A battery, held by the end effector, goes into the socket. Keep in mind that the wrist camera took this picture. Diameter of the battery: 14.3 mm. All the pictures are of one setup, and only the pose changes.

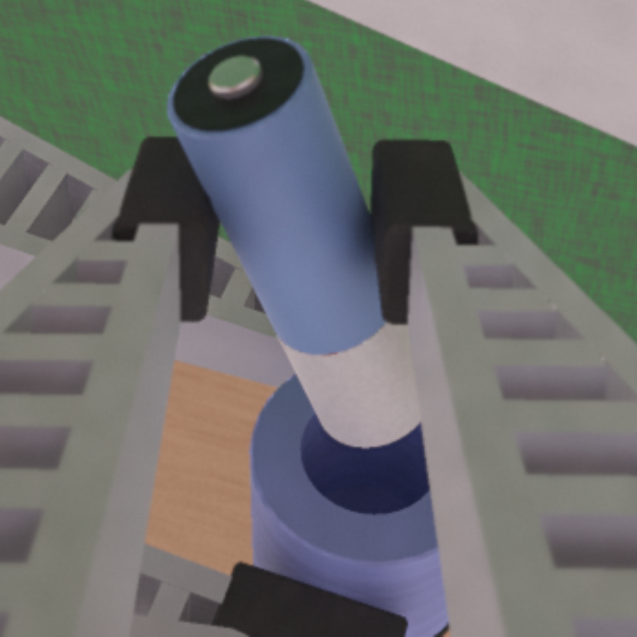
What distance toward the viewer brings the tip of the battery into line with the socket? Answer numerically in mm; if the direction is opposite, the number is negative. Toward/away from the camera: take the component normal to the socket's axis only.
2.4

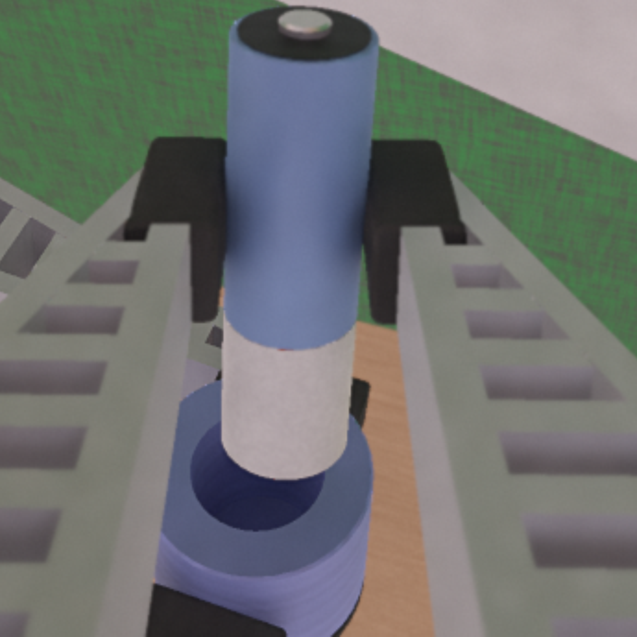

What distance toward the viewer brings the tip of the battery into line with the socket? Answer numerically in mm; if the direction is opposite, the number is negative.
-6.0

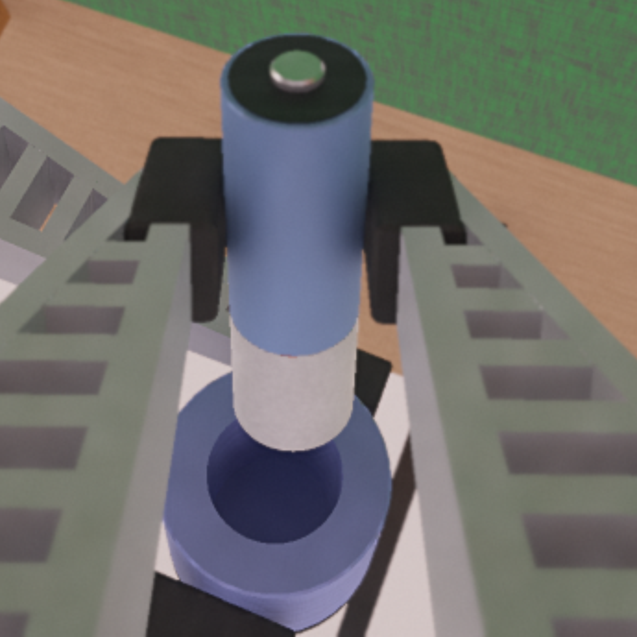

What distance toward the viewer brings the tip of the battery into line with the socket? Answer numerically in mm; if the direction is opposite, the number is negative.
5.2

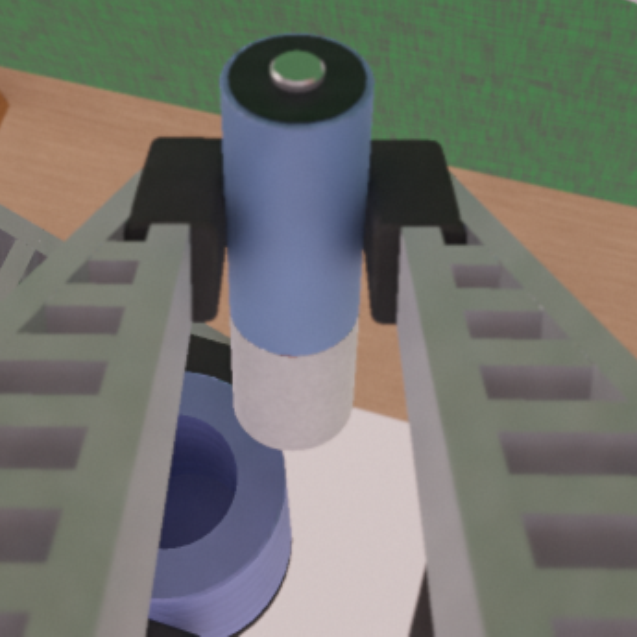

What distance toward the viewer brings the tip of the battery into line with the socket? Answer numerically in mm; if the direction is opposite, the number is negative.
1.3

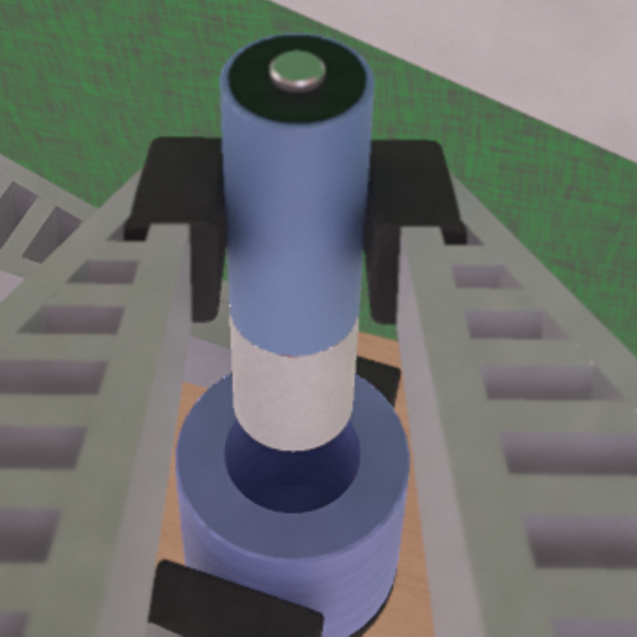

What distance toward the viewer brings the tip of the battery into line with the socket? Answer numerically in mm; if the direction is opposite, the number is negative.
0.0

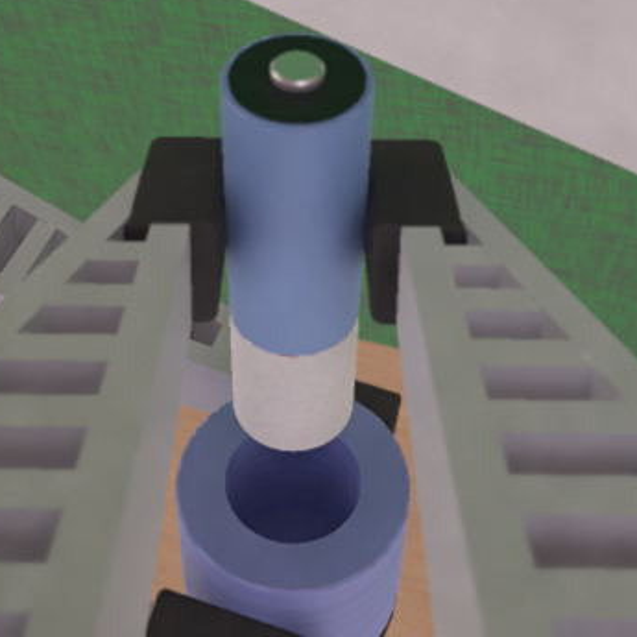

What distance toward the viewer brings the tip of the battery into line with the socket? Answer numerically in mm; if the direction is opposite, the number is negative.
2.3
